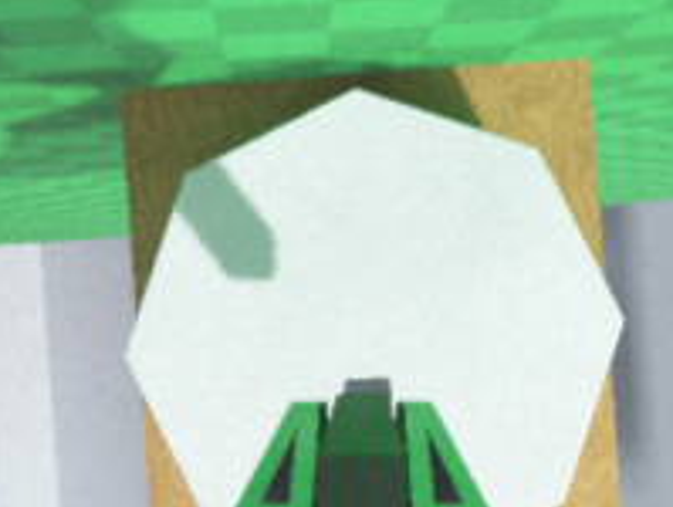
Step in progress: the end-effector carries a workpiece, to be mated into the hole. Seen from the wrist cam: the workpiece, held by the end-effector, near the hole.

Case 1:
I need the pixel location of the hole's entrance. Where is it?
(368, 402)
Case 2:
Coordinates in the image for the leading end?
(362, 420)
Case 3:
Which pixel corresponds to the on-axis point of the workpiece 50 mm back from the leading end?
(361, 470)
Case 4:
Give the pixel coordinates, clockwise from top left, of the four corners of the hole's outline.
(341, 379), (391, 376), (394, 425), (345, 428)
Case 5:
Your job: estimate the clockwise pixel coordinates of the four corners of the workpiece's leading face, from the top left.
(337, 396), (386, 396), (386, 444), (337, 444)
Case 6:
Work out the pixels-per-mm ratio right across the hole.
5.2
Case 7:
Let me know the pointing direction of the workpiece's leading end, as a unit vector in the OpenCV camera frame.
[0.00, 0.00, 1.00]
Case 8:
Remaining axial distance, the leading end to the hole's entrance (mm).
Unclear from nearly end-on: about 9 to 31 mm. A side view would help.
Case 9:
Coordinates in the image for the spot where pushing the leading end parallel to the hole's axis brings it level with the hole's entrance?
(362, 402)
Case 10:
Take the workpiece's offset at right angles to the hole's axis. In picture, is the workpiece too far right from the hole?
No
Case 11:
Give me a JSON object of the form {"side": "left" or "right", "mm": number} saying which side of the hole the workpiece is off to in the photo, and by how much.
{"side": "left", "mm": 1.1}
